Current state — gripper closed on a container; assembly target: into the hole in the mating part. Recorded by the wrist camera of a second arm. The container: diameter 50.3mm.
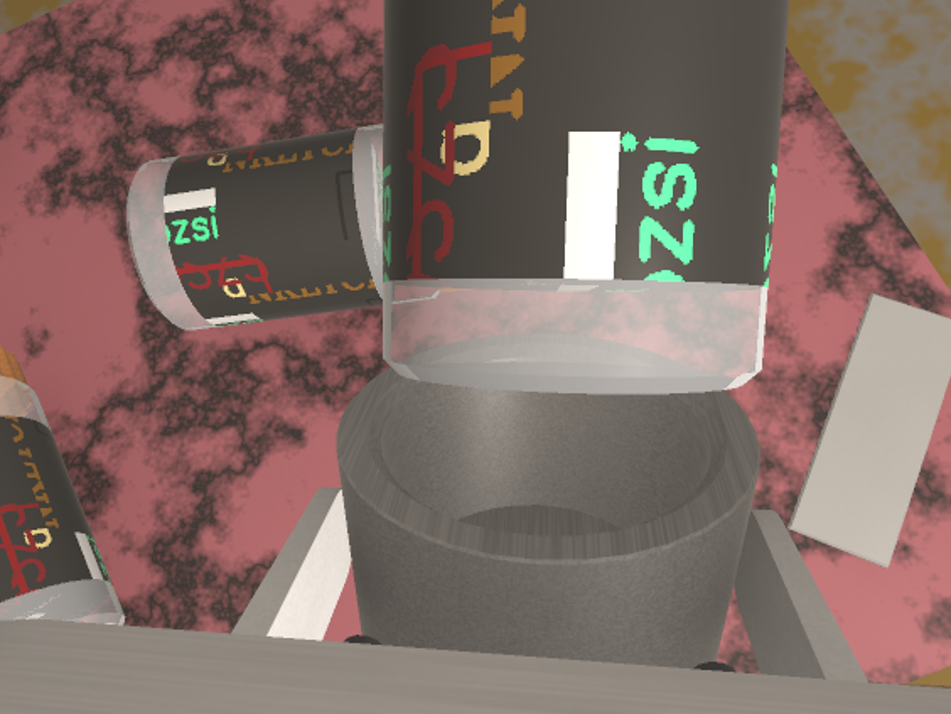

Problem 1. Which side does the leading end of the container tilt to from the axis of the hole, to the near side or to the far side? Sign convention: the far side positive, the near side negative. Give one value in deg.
-23

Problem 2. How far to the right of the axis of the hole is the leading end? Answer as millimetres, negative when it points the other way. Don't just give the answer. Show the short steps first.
Leading end at (564, 374), hole at (542, 419)
Gap along the axis ≈ 13.6 mm
Pushed straight in, it lands at (560, 455)
Its miss has a component of 19.6 px right
Scale that way ≈ 6.54 px/mm
Offset = 19.6 / 6.54 = 3.0 mm
Final answer: 3.0

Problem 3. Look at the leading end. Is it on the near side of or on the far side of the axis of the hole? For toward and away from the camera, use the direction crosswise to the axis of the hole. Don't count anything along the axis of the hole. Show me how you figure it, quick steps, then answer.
Leading end at (564, 374), hole at (542, 419)
Gap along the axis ≈ 13.6 mm
Pushed straight in, it lands at (560, 455)
Its miss has a component of 34.8 px to the near side
Scale that way ≈ 3.55 px/mm
Offset = 34.8 / 3.55 = 9.8 mm
Final answer: Near side
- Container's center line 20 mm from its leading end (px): (570, 226)
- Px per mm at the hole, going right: 6.3
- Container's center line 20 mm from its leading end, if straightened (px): (572, 232)
